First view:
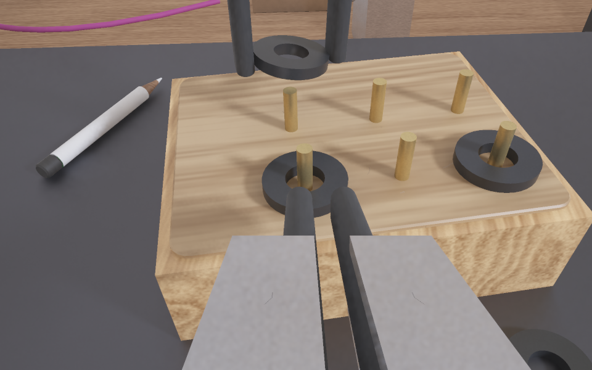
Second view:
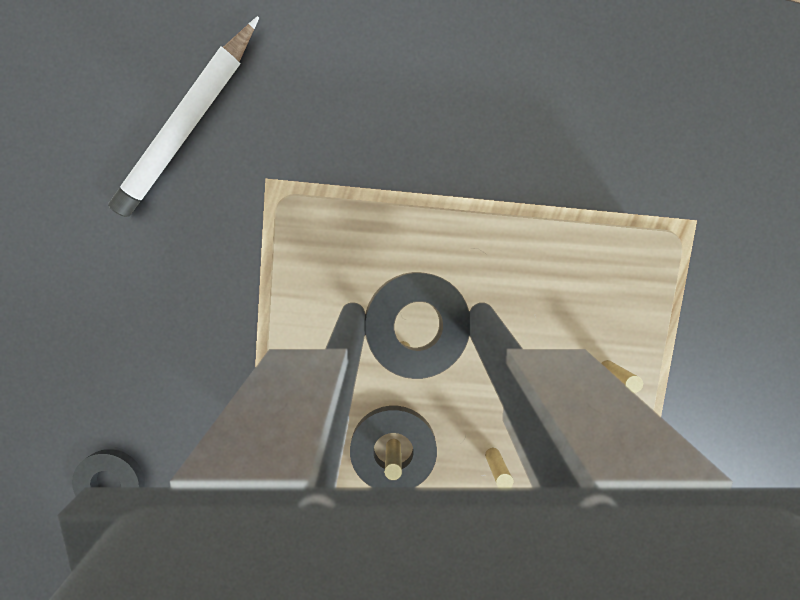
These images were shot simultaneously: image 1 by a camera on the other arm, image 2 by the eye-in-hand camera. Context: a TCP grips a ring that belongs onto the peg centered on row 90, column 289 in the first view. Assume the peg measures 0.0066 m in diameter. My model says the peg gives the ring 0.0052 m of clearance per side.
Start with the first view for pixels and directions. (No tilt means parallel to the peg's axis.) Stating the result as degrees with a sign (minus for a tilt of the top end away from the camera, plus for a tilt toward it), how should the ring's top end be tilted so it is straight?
+3.4°

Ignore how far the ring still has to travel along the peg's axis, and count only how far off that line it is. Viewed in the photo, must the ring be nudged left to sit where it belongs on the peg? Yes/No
Yes

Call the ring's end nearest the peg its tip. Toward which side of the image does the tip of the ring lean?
Left

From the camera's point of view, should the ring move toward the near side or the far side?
Toward the near side.
